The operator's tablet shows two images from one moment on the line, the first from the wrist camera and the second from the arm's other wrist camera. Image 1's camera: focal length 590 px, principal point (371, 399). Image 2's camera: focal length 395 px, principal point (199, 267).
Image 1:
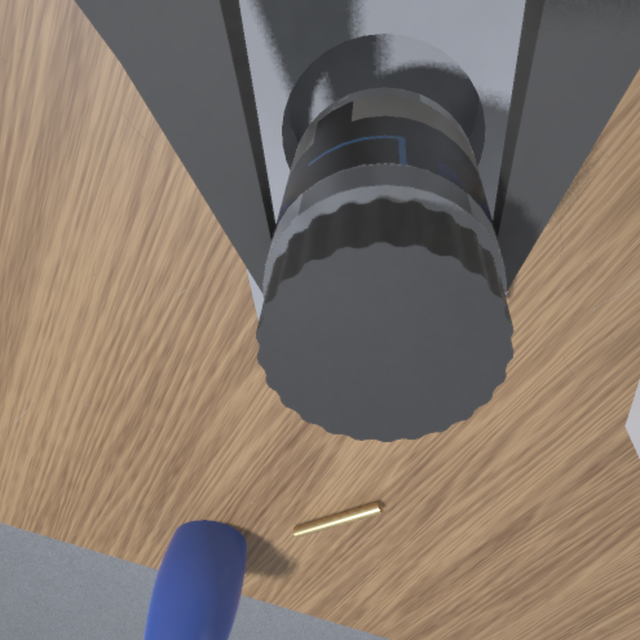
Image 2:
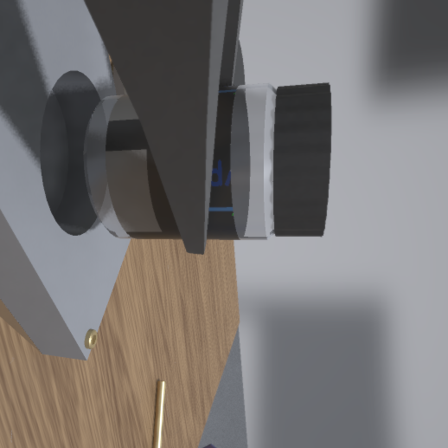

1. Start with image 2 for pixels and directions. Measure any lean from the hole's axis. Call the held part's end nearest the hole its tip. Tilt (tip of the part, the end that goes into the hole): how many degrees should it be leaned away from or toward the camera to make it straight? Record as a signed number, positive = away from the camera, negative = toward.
-6°

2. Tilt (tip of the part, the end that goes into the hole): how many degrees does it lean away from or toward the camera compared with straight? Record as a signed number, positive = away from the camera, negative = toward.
6°

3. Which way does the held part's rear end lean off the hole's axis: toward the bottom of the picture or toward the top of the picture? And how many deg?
Up, 6°

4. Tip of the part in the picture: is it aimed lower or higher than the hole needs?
lower

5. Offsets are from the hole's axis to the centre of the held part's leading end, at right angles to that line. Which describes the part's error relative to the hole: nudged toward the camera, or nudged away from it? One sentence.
It's nudged away from the camera.

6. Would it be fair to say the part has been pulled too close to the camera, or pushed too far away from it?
pushed
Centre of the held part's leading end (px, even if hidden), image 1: (383, 183)
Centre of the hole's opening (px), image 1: (383, 144)
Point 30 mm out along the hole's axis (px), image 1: (383, 228)
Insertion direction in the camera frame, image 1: [0.01, -0.80, 0.60]
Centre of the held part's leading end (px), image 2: (115, 170)
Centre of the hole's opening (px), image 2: (81, 157)
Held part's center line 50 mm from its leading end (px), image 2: (291, 164)
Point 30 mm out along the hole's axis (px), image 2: (184, 166)
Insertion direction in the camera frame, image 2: [-0.99, -0.11, 0.11]
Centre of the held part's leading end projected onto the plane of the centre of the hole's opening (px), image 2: (84, 167)
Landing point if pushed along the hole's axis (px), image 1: (383, 159)
